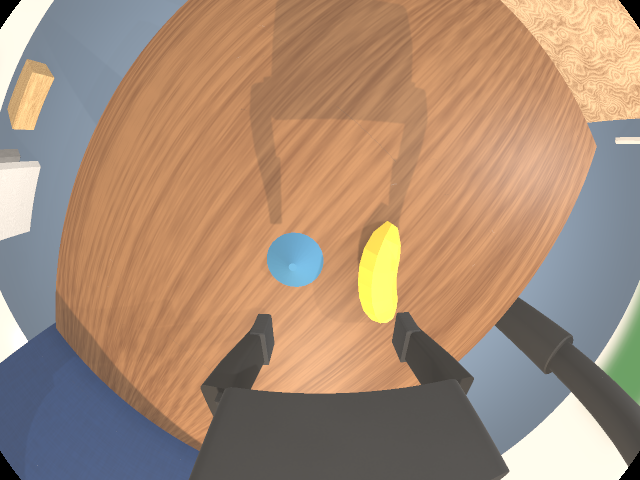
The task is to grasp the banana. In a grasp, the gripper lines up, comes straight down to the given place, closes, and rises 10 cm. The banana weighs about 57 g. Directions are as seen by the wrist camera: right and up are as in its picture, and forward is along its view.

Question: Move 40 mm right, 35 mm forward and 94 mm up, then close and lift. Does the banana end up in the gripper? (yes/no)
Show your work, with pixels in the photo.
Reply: Open fingertips: (329, 201) and (427, 203)
Their height above the table: 13 mm
Way in: clear.
Between the pads: nothing. They close 9 mm to the side of it.
Answer: no
